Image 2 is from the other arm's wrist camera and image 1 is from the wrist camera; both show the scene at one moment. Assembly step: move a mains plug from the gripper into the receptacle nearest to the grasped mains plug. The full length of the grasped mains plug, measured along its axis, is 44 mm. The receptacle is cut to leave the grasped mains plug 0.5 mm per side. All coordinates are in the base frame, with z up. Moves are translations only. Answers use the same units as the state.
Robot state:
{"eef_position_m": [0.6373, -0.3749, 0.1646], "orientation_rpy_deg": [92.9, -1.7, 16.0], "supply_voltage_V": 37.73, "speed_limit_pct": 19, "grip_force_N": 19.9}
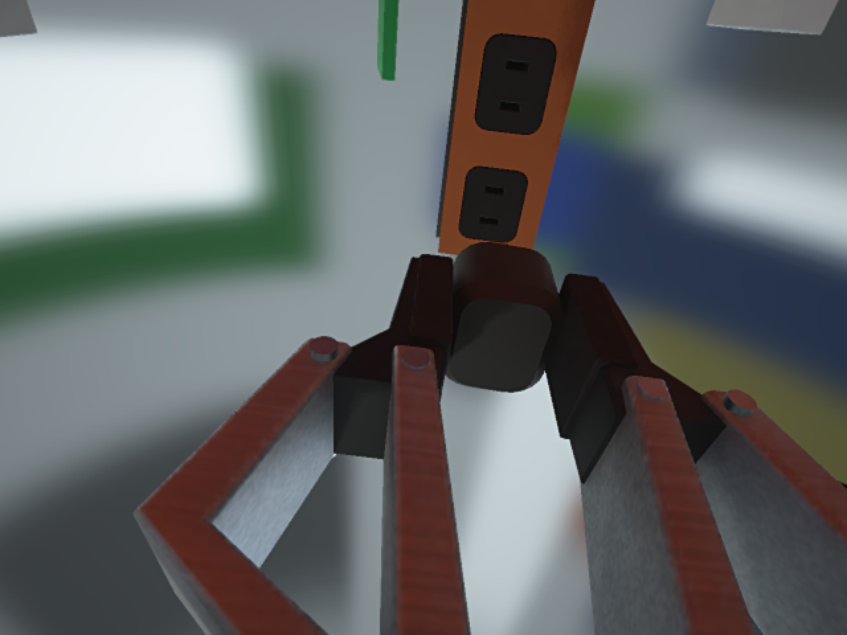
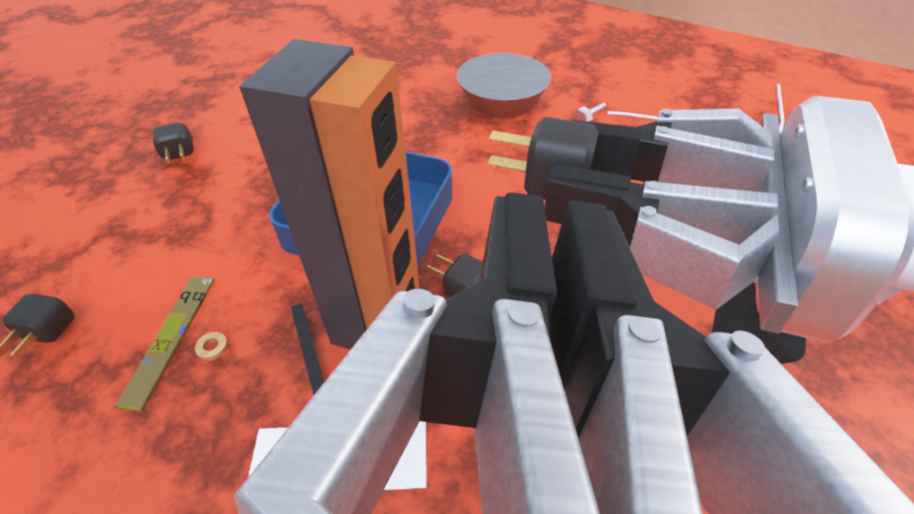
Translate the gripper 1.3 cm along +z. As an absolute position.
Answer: [0.6373, -0.3749, 0.1776]
